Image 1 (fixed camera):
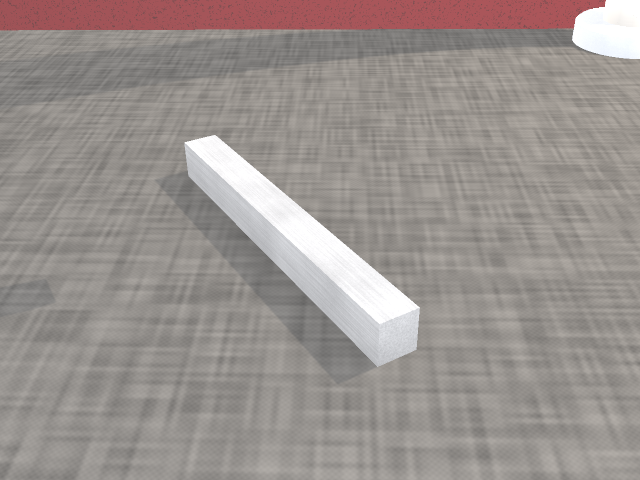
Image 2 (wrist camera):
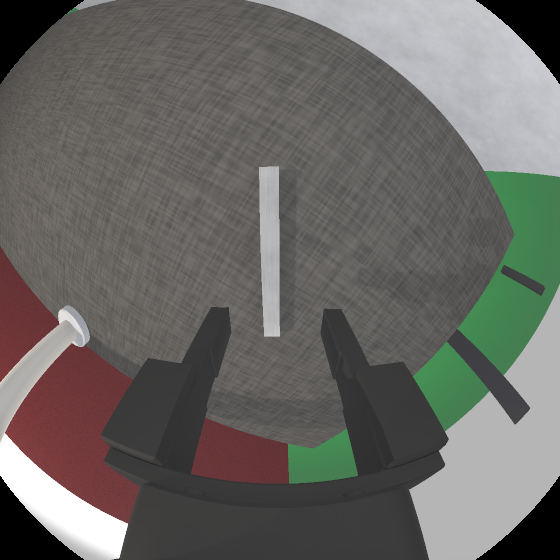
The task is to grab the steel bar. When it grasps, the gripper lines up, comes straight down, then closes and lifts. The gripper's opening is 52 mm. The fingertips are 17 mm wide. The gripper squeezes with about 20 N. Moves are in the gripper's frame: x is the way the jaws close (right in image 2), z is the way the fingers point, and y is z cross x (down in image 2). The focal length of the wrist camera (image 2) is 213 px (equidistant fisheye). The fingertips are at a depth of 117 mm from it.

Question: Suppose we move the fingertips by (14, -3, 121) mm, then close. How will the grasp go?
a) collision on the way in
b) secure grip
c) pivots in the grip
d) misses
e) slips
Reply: a

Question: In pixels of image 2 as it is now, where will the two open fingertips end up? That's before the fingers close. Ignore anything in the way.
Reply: (266, 257) and (314, 258)

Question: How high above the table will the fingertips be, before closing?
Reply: 18 mm

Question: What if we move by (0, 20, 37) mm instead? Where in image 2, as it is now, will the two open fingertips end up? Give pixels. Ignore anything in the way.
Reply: (241, 316) and (310, 317)

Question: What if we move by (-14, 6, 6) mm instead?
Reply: (211, 322) and (296, 324)

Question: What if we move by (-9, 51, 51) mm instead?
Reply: (237, 337) and (295, 338)

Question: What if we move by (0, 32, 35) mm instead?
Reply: (242, 330) and (309, 331)

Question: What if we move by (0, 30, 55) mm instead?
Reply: (245, 315) and (306, 316)

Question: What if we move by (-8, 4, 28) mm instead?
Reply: (227, 303) and (302, 304)

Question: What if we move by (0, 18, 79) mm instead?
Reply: (248, 291) and (304, 292)

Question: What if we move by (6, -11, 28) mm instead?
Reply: (246, 282) and (324, 284)
